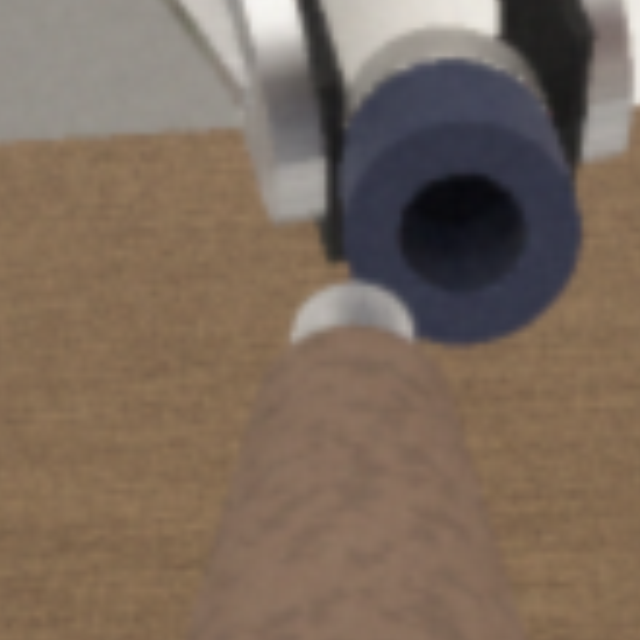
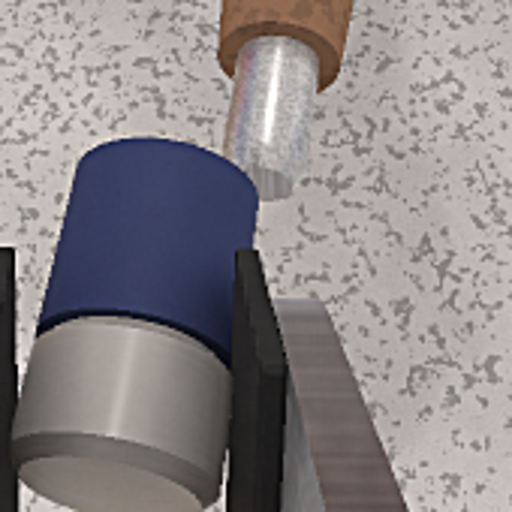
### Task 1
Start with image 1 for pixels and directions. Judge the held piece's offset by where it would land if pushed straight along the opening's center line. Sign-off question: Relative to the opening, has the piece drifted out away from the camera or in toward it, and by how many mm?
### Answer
Out away from the camera, 3.7 mm

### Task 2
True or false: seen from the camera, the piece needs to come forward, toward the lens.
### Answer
True

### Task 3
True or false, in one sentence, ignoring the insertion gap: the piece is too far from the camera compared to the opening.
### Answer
True, it is too far from the camera.

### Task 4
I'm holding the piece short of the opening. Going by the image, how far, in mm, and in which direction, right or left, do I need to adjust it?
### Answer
7.3 mm, right
